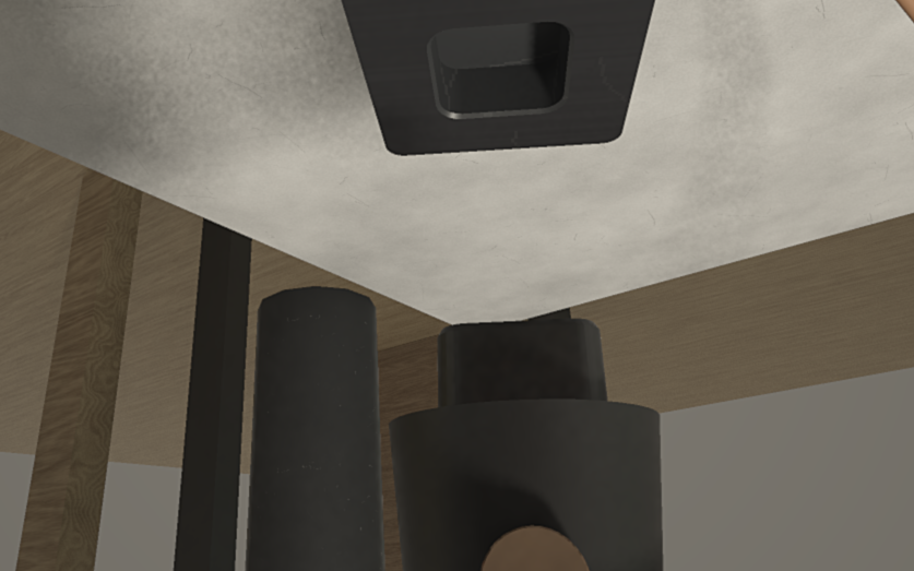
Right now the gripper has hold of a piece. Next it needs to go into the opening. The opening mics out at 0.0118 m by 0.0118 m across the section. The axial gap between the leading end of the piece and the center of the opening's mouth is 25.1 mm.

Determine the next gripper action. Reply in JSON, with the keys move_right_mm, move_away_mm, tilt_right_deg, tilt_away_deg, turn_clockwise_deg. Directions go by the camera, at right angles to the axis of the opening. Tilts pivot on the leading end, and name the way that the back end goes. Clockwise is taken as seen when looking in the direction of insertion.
{"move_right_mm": 0.0, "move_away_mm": 0.0, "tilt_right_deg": 0, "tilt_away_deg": 0, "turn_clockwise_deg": 0}

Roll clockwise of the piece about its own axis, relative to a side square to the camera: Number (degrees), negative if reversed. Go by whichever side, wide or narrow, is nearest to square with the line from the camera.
1

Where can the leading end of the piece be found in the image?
(517, 343)

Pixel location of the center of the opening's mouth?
(500, 74)

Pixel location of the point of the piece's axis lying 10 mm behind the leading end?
(525, 483)

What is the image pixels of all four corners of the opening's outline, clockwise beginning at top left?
(428, 33), (572, 22), (562, 110), (441, 118)

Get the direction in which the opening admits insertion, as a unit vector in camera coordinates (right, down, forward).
[-0.02, -0.91, 0.41]

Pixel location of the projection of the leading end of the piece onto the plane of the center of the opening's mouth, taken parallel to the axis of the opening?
(500, 74)
